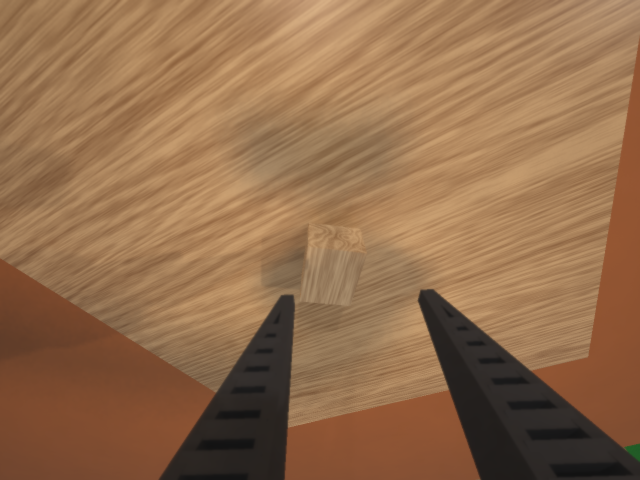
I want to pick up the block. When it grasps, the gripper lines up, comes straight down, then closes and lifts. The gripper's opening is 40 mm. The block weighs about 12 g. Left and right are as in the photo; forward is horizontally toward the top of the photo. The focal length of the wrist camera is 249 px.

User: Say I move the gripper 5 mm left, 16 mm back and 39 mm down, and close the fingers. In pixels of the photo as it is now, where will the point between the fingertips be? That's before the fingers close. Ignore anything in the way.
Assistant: (333, 260)

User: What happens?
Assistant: It's held firmly, and lifts cleanly.
